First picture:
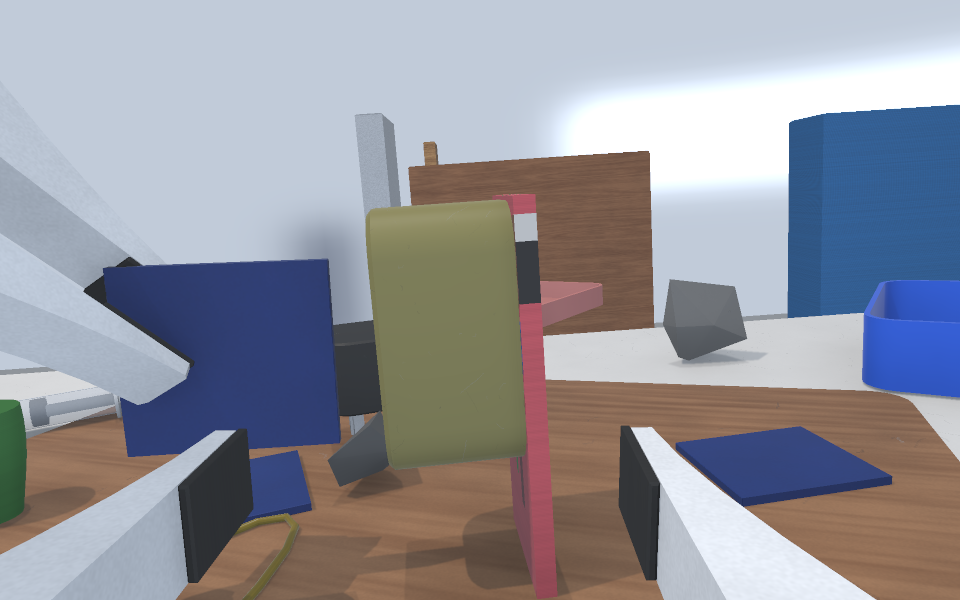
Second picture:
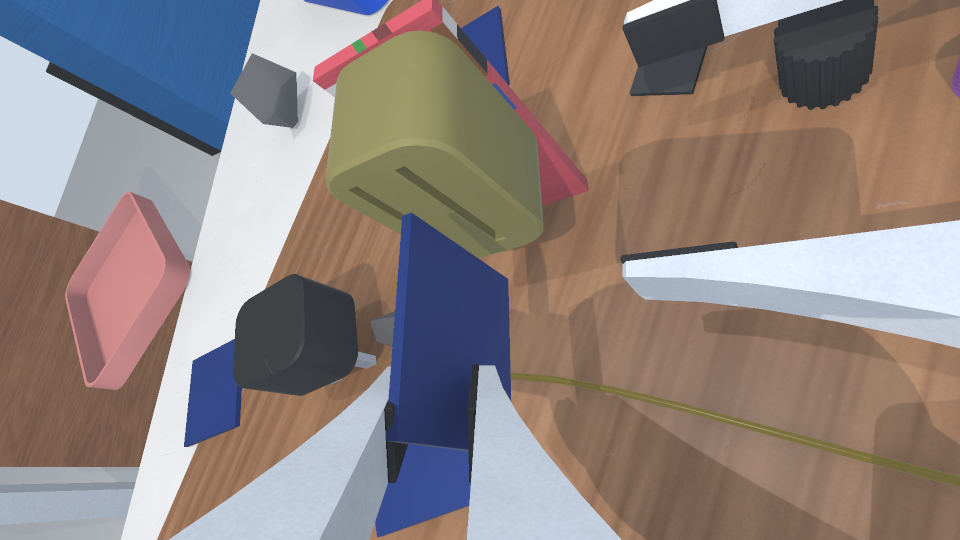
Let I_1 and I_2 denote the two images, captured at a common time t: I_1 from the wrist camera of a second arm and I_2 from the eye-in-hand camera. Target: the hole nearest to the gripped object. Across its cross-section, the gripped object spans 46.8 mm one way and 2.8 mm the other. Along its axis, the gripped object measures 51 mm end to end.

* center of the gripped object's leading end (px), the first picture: (334, 352)
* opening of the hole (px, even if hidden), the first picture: (379, 336)
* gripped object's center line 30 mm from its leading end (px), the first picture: (209, 358)
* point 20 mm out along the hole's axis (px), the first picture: (298, 344)
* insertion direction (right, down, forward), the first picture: [0.99, -0.08, 0.10]
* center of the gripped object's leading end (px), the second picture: (462, 250)
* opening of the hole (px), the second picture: (456, 209)
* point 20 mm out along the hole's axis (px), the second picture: (456, 276)
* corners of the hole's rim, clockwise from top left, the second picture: (394, 171), (404, 167), (504, 238), (495, 240)
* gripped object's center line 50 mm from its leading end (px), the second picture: (458, 443)
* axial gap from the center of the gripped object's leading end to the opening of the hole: 12 mm
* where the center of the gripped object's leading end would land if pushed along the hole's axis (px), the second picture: (461, 213)
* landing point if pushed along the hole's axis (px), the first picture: (381, 348)
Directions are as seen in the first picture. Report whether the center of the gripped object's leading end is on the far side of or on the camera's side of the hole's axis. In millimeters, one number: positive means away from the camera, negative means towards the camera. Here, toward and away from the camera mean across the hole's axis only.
1
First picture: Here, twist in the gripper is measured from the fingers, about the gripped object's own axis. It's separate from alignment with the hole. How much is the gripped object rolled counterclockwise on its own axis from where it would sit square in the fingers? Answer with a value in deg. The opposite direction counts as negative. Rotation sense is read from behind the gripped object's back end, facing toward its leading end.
31
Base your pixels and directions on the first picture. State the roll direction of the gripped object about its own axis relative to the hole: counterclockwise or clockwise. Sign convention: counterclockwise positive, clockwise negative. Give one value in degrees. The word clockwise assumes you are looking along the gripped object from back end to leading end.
-1
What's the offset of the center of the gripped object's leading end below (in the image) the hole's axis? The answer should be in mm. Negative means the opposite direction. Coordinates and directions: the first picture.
3
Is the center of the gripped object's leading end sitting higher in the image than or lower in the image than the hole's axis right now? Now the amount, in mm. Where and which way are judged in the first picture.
lower, 3 mm
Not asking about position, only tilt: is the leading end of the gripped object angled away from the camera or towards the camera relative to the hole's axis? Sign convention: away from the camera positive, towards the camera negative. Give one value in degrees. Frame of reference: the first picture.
1
